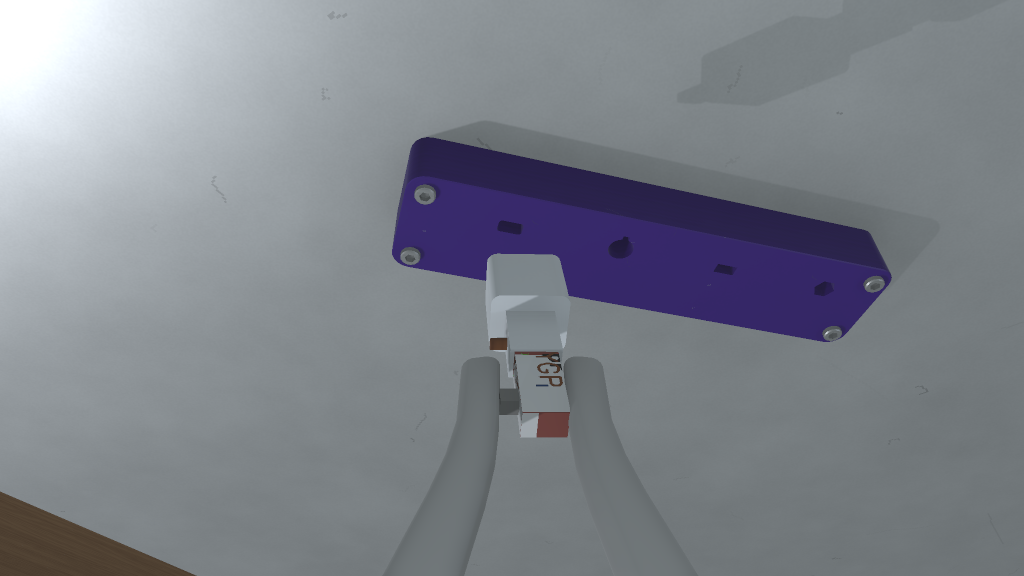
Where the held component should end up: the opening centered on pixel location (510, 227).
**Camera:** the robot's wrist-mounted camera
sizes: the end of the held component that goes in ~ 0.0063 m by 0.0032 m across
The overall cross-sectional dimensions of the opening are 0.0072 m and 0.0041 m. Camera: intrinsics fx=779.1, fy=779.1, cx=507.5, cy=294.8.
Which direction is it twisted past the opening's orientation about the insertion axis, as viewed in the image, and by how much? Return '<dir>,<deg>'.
counterclockwise,11

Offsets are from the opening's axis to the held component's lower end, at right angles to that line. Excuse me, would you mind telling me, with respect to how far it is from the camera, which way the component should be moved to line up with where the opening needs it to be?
Farther from the camera

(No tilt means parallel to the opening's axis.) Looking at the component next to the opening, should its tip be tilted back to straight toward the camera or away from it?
Its tip should be tilted back toward the camera.

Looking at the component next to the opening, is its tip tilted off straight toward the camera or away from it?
Its tip is tilted off away from the camera.

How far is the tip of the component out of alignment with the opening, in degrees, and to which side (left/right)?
4 degrees, left

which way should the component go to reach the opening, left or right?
left

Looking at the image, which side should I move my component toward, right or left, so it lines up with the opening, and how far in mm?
Left, 2.0 mm

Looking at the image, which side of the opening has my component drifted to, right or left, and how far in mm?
Right, 2.0 mm
